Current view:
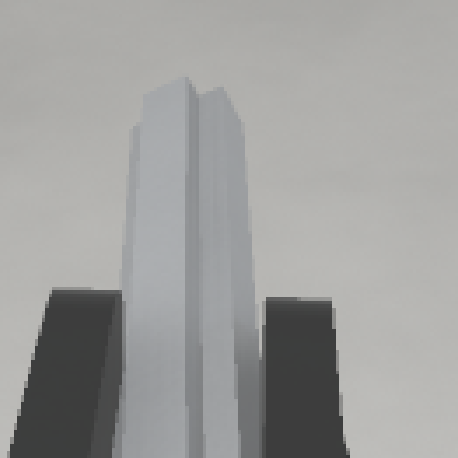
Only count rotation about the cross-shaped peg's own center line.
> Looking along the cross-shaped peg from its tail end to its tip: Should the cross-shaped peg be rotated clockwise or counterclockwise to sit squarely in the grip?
clockwise
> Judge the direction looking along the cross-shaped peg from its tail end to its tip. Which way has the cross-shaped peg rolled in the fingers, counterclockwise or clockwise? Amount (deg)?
28° counterclockwise
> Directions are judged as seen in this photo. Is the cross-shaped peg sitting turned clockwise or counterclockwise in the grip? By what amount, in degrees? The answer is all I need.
28° counterclockwise
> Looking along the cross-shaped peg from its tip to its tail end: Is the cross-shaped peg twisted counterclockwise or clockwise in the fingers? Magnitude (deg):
28° clockwise
